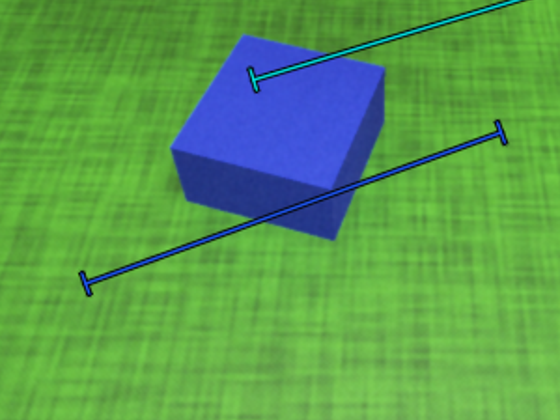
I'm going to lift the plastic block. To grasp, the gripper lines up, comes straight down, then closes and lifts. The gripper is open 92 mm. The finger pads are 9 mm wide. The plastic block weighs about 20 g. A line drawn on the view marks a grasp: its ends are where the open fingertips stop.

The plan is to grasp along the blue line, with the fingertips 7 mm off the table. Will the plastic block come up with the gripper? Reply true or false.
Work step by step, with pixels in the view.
Open fingertips: (85, 283) and (501, 132)
Way in: clear.
The fingers overlap it by 12 mm from their tips.
They meet a corner or a slope.
That's too steep for friction to hold.
Answer: false
